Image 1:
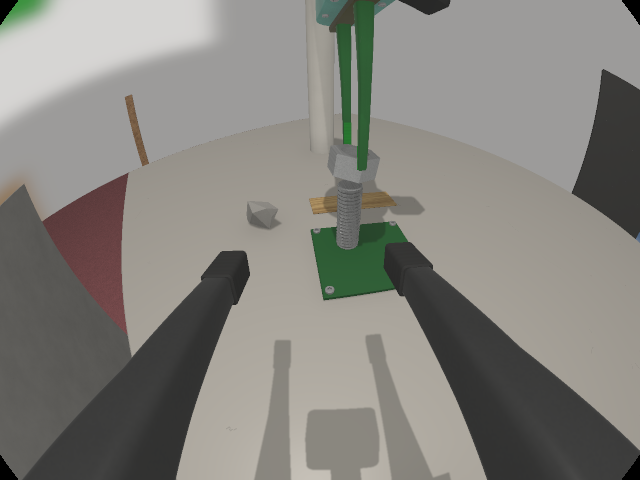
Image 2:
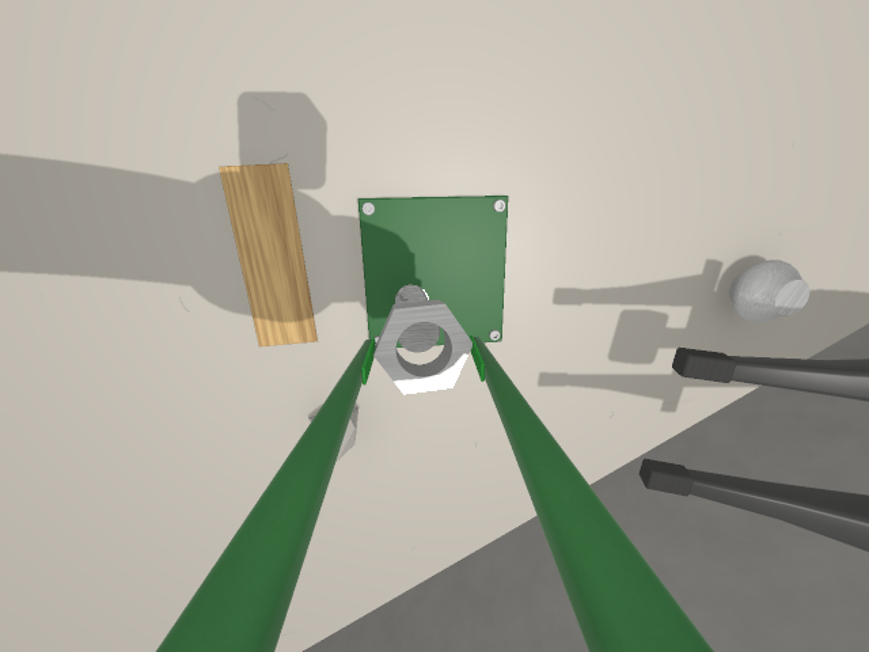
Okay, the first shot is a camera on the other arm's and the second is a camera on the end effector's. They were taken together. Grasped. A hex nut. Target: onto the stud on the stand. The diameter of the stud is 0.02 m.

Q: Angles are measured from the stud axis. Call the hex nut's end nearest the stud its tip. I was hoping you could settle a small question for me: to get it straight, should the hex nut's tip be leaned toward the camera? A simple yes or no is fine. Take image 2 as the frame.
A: Yes
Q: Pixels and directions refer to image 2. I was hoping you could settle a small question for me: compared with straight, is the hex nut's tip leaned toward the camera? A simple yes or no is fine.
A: No
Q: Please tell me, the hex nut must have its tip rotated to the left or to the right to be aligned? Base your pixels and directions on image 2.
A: To the right.
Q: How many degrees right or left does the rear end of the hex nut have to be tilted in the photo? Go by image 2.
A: 2° left.
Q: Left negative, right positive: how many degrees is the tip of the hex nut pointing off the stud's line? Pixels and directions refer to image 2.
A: -2°
